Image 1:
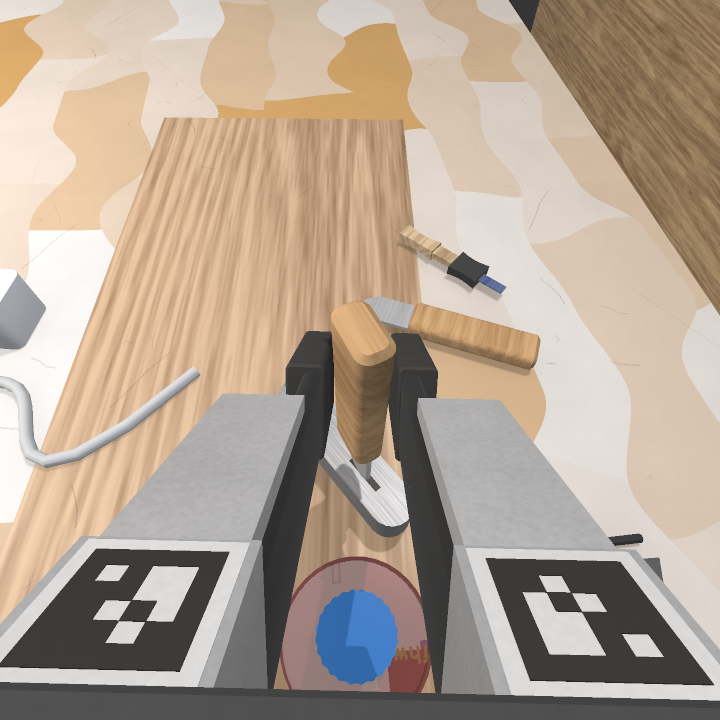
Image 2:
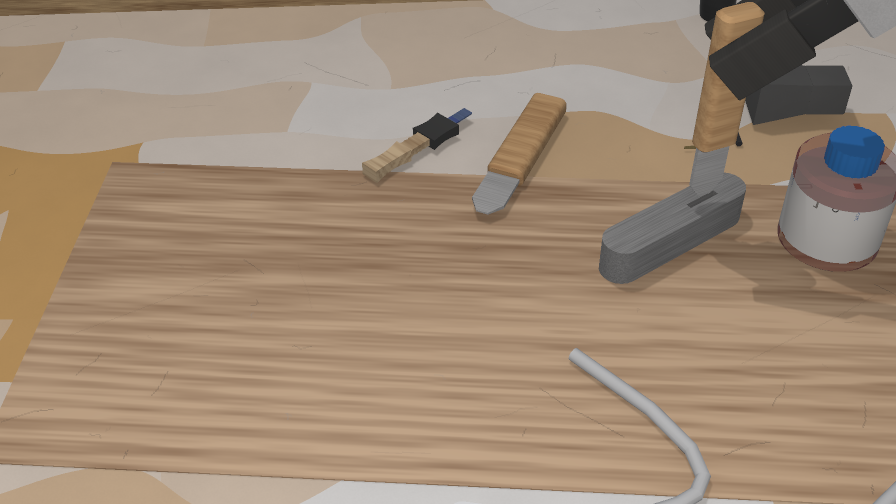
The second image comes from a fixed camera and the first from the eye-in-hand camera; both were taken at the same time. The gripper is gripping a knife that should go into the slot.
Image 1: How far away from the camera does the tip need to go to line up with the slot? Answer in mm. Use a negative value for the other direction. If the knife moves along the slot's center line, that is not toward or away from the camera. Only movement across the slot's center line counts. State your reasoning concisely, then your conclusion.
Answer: Image 1: tip at [357, 467], slot at [364, 473]
Image 2: tip at [703, 194], slot at [702, 199]
Let g be the gap along the axis, d the offset away from image 1's camera, and s the offset to the right in image 1
s ≈ -3.2 mm
In image 1 it looks 2.4 mm out along the axis: 0.33 g + 0.94 d + 0.02 s = 2.4
In image 2 it looks 2.5 mm out along the axis: 0.77 g - 0.1 d + 0.63 s = 2.5
Solving: g = 5.9 mm, d = 0.5 mm
So: -0.5
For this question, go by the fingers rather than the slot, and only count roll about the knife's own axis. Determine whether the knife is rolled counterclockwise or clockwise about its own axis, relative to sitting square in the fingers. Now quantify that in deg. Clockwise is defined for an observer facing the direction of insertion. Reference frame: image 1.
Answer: counterclockwise, 28°
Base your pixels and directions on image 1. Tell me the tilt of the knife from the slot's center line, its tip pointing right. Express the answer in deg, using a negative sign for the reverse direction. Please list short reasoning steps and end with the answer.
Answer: Tip at [357, 467]
50 mm back along its center line: [359, 418]
If it were straight, that would be at [359, 417]
The difference has a component of 0.2 px right
At about 2.83 px/mm, that's 0.2 / 2.83 = 0.1 mm
Its top leans asin(0.1 / 50) = 0° that way
So: 0
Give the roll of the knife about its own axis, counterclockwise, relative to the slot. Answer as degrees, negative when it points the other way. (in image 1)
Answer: -12
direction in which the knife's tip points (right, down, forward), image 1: [-0.02, 0.54, 0.84]
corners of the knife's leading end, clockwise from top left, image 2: [697, 195], [708, 191], [709, 193], [698, 196]
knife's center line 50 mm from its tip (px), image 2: [720, 111]
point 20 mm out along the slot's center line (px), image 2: [708, 168]
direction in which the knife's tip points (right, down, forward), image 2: [0.00, 0.73, 0.68]
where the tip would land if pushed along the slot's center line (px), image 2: [701, 203]
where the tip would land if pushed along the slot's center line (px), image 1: [357, 472]
